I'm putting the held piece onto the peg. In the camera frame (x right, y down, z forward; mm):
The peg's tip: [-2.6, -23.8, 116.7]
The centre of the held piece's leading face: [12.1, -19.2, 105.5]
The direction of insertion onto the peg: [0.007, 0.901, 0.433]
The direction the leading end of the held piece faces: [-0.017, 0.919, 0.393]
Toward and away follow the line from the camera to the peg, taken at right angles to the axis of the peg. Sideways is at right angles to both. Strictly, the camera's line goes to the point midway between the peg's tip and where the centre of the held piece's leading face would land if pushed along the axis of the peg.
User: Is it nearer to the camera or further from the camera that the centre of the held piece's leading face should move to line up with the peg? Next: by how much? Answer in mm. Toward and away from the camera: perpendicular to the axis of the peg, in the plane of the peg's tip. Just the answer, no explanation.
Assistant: further, 11.4 mm
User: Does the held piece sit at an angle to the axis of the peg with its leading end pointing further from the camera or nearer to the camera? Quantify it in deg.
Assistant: nearer, 3°
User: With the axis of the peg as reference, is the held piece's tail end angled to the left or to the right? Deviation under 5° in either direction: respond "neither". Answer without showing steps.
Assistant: neither
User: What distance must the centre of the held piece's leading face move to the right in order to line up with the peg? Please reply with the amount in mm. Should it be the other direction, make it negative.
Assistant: -15.2
